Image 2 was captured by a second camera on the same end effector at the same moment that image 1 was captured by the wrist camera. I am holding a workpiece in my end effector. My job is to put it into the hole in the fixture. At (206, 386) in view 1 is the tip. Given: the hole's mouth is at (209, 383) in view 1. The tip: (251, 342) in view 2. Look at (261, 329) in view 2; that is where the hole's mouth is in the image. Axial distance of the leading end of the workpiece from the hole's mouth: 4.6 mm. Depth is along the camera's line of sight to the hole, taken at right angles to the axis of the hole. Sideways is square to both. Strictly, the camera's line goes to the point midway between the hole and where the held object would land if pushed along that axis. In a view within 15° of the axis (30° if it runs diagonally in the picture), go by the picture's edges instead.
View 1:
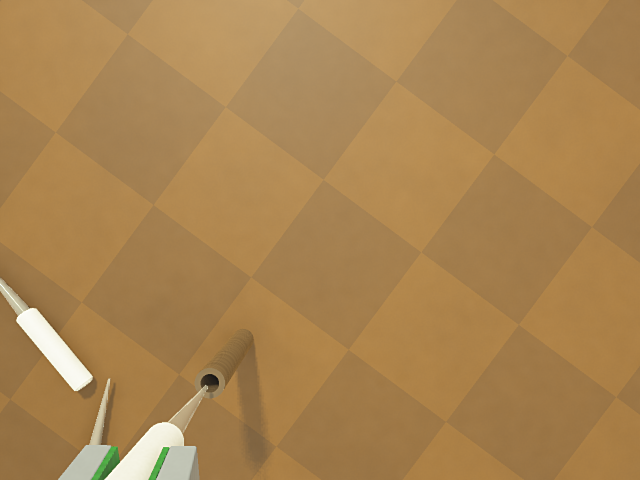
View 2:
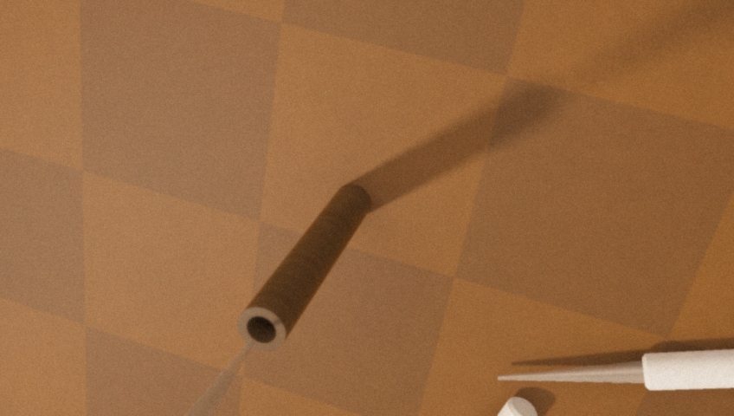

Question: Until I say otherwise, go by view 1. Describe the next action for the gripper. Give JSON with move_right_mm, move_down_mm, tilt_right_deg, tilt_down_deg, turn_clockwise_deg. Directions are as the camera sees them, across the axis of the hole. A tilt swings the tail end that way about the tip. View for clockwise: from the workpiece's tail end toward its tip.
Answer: {"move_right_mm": 0.0, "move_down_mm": 0.2, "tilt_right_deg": 0, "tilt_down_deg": 0, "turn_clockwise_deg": 0}
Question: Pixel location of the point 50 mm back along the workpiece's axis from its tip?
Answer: (149, 461)
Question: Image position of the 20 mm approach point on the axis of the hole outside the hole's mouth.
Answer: (193, 404)
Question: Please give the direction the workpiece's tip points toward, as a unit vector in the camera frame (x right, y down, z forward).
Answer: [0.00, -0.01, 1.00]
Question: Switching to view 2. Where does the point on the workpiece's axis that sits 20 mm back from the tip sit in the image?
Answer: (204, 408)
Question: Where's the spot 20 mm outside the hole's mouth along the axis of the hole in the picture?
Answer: (217, 391)
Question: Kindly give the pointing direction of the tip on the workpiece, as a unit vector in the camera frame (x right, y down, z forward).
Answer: [0.27, -0.40, 0.88]
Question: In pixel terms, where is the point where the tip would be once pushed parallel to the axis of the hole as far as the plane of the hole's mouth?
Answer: (260, 330)
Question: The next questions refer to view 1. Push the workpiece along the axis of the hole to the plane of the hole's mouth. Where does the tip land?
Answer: (209, 382)
